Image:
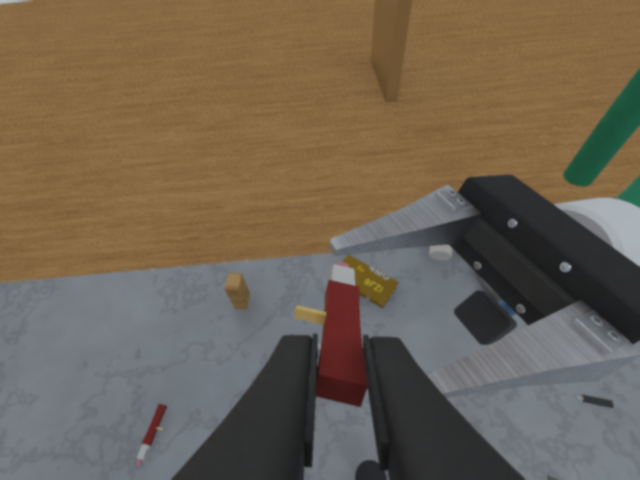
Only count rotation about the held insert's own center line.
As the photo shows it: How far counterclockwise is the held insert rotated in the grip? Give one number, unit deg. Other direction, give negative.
-12.3
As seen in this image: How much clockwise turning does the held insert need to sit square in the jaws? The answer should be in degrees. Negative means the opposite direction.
-12.3
